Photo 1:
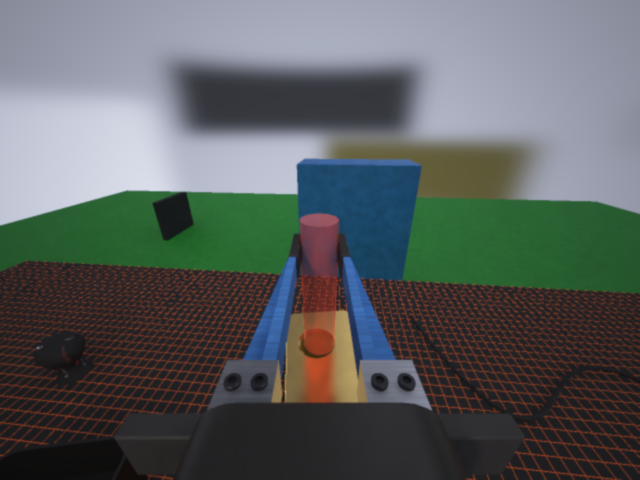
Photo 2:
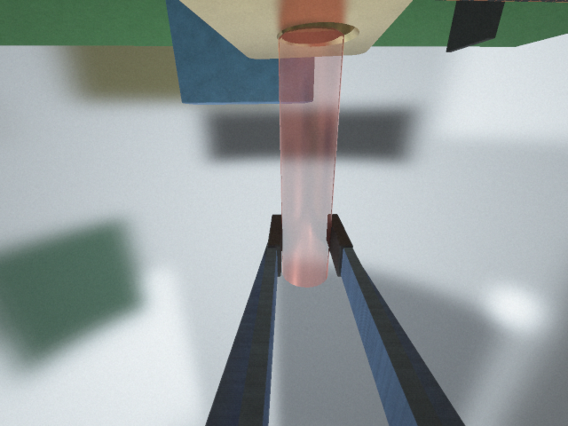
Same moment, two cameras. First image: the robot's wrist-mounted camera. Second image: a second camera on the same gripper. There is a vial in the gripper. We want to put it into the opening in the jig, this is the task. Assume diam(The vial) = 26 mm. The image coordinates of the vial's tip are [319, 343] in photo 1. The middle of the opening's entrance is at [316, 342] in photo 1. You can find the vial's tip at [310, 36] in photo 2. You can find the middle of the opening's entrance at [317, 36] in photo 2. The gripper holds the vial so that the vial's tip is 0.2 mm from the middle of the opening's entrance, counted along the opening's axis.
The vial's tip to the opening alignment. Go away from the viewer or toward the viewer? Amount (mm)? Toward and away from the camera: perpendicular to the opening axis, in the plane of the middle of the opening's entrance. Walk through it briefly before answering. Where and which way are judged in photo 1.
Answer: Photo 1: leading end at [319, 343], opening at [316, 342]
Photo 2: leading end at [310, 36], opening at [317, 36]
Let g be the gap along the axis, d the offset away from photo 1's camera, and s the offset to the right in photo 1
s ≈ 2.6 mm
In photo 1 it looks -0.8 mm out along the axis: 0.68 g + 0.74 d - 0.01 s = -0.8
In photo 2 it looks -0.2 mm out along the axis: 0.97 g + 0.24 d - 0.02 s = -0.2
Solving: g = 0.1 mm, d = -1.2 mm
Answer: Away, 1.2 mm
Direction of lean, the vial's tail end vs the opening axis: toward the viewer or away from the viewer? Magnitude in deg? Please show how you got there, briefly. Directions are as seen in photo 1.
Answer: If it were straight, the vial would be seen about 42° from end-on
It's seen about 42° from end-on
Its tail end leans 42 - 42 = 0°
Answer: 0 degrees
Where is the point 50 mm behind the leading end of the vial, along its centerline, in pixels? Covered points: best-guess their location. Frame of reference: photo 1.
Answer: [319, 296]
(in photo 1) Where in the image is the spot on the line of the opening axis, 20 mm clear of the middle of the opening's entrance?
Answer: [316, 324]
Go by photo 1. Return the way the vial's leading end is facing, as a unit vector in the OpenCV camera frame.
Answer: [0.00, 0.91, 0.43]
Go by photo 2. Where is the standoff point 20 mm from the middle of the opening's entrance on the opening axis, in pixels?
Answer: [315, 92]
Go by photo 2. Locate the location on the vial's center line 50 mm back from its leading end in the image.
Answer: [307, 162]
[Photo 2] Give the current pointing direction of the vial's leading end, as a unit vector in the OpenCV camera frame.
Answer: [-0.01, -0.93, -0.37]
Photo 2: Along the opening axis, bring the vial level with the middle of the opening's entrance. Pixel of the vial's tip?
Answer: [310, 35]
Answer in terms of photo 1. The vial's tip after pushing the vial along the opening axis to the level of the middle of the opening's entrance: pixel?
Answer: [319, 343]
